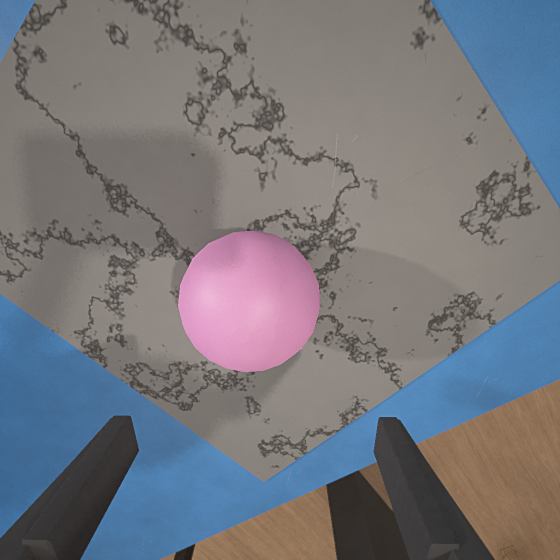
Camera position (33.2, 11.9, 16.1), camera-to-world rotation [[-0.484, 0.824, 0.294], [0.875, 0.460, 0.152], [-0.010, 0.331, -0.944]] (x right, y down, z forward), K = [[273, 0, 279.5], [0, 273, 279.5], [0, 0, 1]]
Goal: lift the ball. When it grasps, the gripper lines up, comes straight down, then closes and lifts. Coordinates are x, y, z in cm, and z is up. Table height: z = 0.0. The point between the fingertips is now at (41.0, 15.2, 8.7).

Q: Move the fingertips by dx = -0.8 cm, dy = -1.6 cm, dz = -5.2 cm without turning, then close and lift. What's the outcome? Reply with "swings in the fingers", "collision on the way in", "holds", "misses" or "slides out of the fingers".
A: holds
